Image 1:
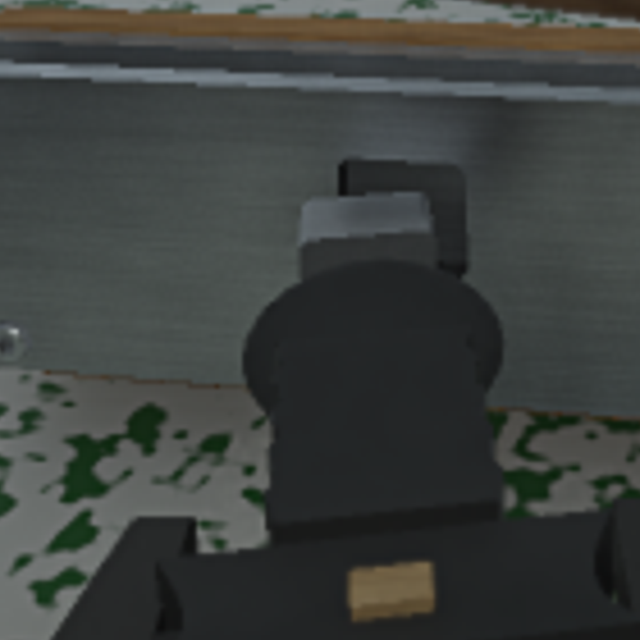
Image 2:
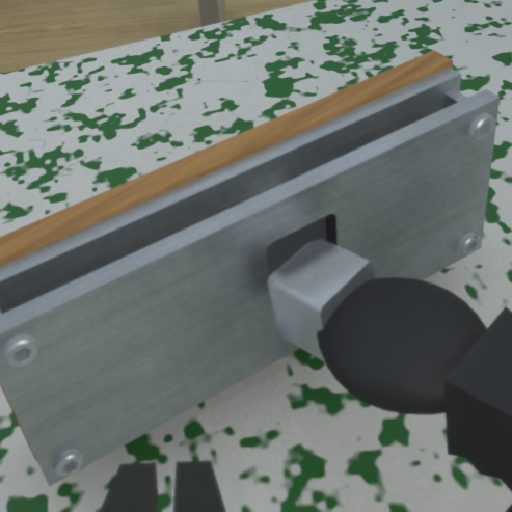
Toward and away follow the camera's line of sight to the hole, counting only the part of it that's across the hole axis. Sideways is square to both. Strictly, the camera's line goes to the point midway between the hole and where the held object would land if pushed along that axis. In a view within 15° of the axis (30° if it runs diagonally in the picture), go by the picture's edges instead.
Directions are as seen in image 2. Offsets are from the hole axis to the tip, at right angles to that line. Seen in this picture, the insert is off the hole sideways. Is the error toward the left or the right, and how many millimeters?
Toward the left, 5.4 mm

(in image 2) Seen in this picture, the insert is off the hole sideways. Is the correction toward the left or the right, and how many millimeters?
Toward the right, 5.4 mm

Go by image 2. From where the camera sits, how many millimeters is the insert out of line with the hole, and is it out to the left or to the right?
5.4 mm, to the left

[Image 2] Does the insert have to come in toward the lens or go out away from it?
in

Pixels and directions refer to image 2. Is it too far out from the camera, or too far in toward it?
Too far out from the camera, 0.8 mm.

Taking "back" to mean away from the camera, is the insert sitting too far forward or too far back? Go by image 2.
too far back

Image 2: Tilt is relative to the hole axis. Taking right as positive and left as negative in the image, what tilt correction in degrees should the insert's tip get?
17°

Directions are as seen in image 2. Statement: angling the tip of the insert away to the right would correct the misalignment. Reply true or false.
true
